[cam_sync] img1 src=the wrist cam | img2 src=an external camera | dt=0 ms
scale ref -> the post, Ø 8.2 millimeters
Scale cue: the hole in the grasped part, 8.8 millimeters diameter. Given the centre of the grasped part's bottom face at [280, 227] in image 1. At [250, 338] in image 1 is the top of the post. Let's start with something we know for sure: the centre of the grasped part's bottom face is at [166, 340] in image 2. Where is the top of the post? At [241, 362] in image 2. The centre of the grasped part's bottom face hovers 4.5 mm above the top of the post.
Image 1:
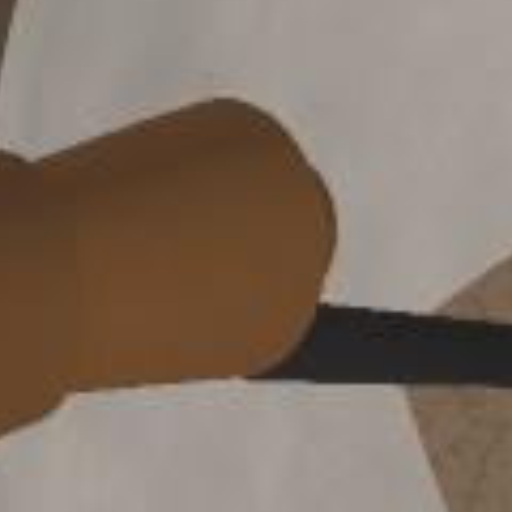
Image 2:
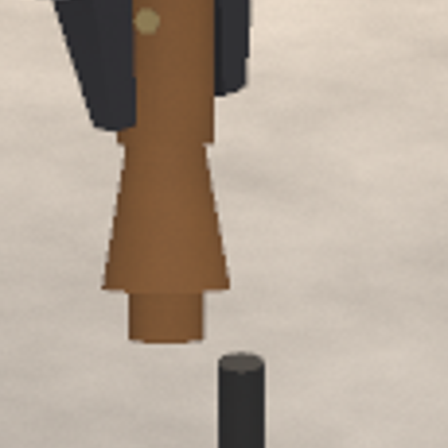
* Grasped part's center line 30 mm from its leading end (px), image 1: [50, 277]
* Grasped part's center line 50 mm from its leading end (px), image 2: [164, 59]
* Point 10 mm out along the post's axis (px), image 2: [241, 311]
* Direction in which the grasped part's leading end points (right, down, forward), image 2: [0.00, 0.99, 0.14]
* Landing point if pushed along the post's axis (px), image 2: [167, 362]
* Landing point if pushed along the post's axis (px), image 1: [314, 233]
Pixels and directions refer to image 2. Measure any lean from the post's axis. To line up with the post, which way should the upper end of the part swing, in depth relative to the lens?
Toward the lens
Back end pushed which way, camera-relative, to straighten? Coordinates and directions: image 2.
Toward the camera.
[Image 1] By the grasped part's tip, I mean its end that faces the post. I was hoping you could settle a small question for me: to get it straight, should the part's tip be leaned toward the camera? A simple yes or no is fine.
Yes
